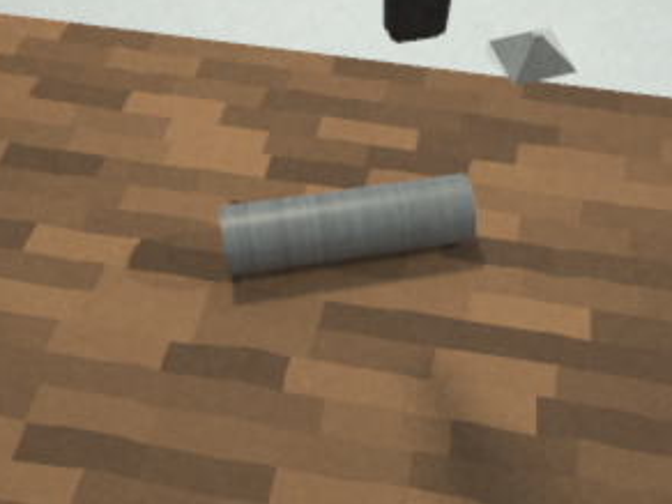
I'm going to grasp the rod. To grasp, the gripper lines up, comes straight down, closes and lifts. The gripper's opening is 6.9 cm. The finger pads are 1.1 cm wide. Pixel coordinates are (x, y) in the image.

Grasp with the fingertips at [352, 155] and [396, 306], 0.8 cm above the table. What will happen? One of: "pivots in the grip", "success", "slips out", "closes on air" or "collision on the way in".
success
